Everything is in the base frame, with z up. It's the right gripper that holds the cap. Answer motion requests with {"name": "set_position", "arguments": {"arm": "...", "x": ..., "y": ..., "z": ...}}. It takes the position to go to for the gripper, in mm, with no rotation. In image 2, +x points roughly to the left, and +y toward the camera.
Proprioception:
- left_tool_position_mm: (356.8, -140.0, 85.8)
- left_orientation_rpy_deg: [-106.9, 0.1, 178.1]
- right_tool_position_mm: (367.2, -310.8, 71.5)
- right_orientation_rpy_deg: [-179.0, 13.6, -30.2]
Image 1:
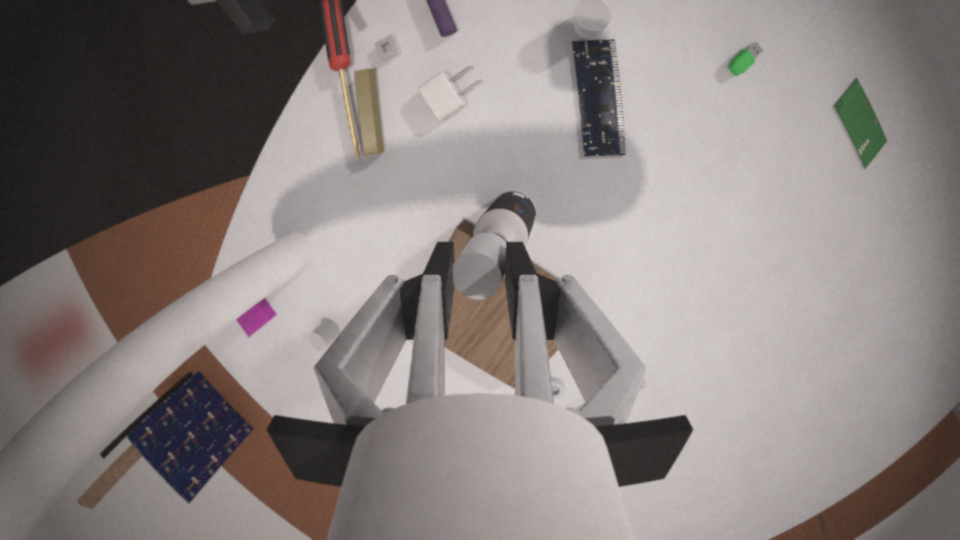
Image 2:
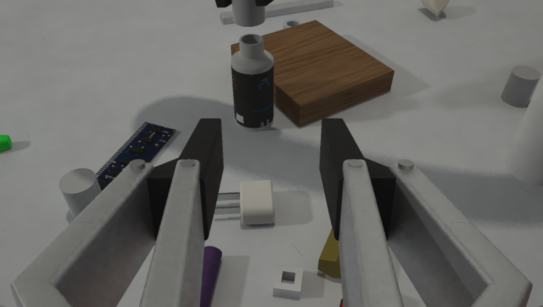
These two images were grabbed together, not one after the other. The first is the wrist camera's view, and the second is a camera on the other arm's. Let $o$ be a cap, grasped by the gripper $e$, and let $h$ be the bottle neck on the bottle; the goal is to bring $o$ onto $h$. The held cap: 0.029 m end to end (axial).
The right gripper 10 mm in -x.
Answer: {"name": "set_position", "arguments": {"arm": "right", "x": 357.2, "y": -310.8, "z": 71.5}}
